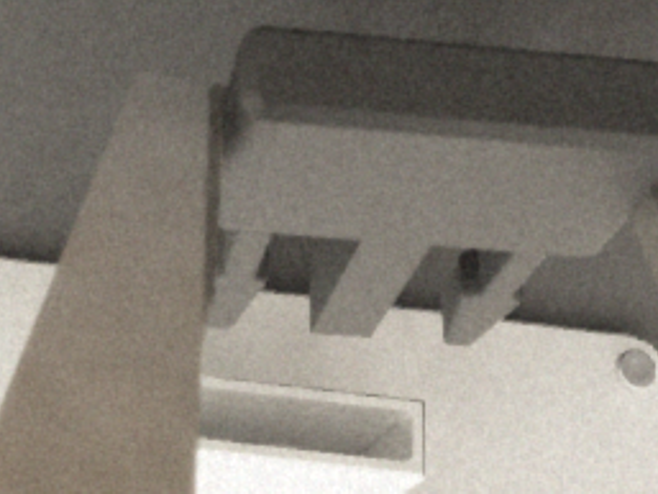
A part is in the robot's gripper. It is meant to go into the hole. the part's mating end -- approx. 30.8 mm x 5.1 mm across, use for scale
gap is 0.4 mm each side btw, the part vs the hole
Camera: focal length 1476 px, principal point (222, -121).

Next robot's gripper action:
Tilt the part's rear end 4.8° down in the image, pivoting on its tip. Twist it 2.5° clockwise, as seen from its rear end. Move the part 5 mm down in the image. Then guide it straight in.
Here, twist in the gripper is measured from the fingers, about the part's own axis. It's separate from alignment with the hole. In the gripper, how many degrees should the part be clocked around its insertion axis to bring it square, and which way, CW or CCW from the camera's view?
6.8° CW
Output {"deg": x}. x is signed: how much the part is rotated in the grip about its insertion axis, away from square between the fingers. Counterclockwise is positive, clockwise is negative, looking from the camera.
{"deg": 6.8}
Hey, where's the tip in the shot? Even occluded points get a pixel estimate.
(338, 312)
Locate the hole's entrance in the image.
(281, 421)
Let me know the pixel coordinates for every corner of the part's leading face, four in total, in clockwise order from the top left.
(204, 278), (469, 298), (473, 346), (202, 327)
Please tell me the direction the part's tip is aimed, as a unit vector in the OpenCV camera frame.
[-0.14, 0.58, 0.80]
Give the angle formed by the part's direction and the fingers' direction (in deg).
59.0°
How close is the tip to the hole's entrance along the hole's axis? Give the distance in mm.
29 mm
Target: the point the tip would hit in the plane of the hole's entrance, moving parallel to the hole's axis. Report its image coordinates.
(283, 377)
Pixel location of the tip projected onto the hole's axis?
(337, 362)
